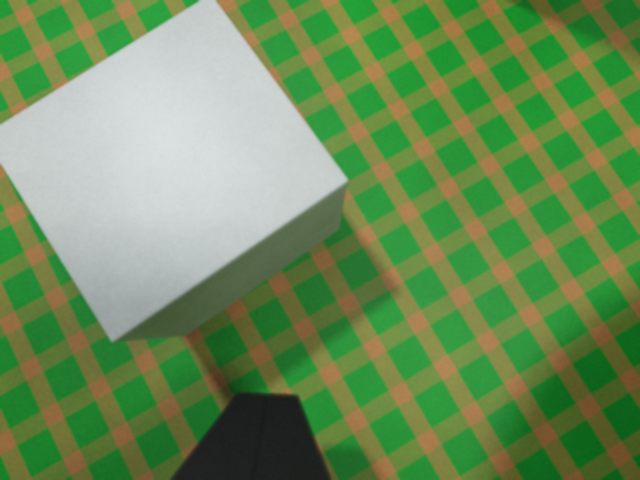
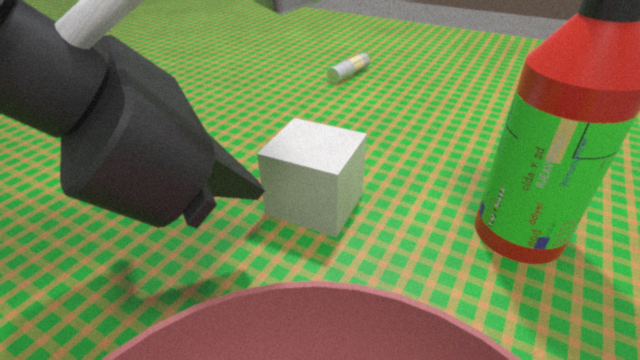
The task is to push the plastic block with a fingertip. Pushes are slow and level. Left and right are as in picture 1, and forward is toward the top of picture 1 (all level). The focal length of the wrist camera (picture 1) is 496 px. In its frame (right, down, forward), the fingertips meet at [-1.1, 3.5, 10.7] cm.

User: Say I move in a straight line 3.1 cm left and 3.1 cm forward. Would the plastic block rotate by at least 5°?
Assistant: Yes.

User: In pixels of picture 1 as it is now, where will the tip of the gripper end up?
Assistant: [133, 260]
